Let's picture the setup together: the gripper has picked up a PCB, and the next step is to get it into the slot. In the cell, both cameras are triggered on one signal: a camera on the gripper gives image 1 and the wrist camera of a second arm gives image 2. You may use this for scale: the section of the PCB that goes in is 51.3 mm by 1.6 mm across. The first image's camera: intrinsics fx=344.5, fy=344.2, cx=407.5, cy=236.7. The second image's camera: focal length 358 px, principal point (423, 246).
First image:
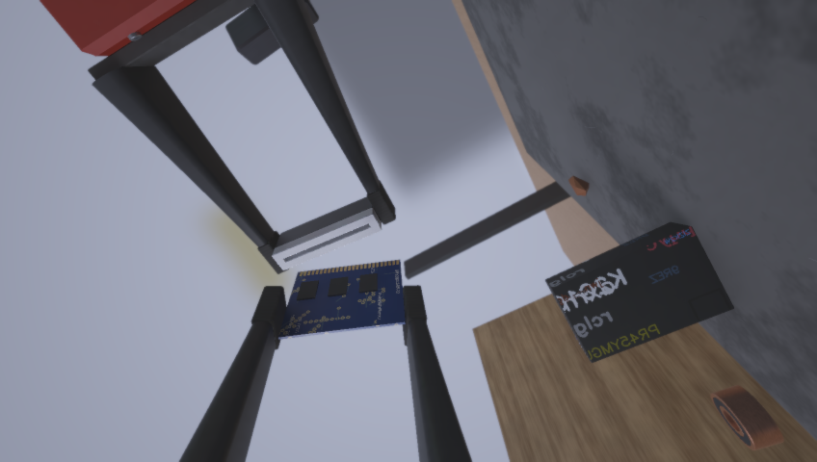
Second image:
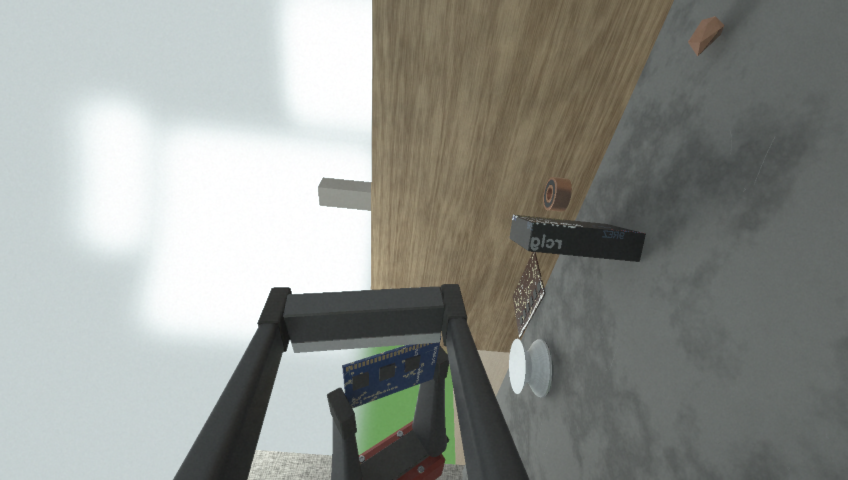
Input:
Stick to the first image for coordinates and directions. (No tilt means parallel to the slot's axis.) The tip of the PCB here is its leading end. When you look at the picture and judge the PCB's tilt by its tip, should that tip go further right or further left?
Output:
The tip should go further left.
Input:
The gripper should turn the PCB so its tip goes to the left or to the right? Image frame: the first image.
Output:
So the tip goes to the left.
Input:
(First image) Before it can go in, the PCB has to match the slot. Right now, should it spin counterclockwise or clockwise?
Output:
counterclockwise
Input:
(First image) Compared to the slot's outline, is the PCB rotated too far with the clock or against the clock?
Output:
with
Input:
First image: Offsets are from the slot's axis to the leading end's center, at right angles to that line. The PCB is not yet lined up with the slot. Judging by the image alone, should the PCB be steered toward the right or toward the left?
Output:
Toward the left
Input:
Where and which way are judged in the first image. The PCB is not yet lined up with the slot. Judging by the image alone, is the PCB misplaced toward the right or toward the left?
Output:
Toward the right
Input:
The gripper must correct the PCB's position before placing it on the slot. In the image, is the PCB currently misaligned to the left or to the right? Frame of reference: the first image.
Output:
To the right
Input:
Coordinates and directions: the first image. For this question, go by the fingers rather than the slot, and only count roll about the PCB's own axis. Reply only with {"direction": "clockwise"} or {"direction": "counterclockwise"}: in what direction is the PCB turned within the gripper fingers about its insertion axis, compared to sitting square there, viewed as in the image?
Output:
{"direction": "counterclockwise"}
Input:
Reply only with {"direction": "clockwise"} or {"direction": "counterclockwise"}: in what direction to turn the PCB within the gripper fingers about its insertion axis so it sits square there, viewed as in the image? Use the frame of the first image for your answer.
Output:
{"direction": "clockwise"}
